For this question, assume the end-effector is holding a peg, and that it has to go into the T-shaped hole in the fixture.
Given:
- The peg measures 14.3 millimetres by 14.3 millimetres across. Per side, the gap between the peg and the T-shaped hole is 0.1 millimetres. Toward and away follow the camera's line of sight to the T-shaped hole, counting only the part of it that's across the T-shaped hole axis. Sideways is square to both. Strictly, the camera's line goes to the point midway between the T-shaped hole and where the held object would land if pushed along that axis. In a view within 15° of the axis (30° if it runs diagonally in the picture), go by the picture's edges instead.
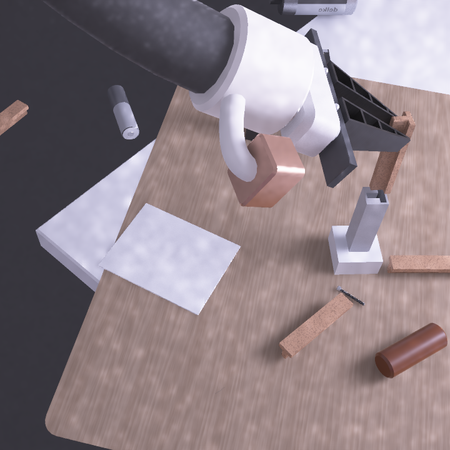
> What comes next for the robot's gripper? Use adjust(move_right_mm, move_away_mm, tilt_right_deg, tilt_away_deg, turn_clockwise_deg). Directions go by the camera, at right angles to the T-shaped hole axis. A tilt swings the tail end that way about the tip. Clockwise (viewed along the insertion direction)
adjust(0.1, -4.0, 1, -2, 3)
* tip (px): [378, 187]
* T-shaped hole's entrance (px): [375, 195]
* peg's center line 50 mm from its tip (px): [394, 142]
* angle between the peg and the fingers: 60°
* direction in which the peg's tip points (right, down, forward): [-0.03, 0.61, 0.79]
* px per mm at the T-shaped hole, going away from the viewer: 1.0
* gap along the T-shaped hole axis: 4.8 mm
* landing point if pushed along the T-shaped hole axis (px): [377, 191]
